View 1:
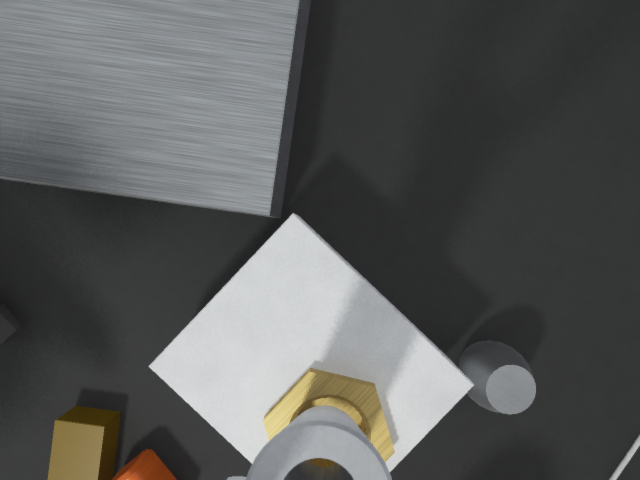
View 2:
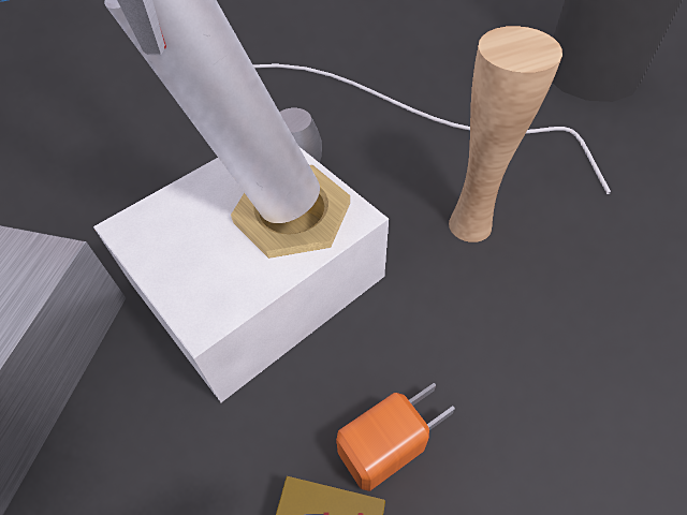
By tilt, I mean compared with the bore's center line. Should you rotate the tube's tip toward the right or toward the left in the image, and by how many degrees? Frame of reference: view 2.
Toward the left, 18.4°
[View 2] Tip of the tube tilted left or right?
Right
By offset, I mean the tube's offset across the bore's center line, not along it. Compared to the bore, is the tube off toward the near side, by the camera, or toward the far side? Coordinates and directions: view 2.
Toward the near side, 2.0 mm.
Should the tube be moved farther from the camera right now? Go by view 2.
Yes
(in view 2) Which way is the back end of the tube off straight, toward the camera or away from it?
Away from the camera, by 4.7°.
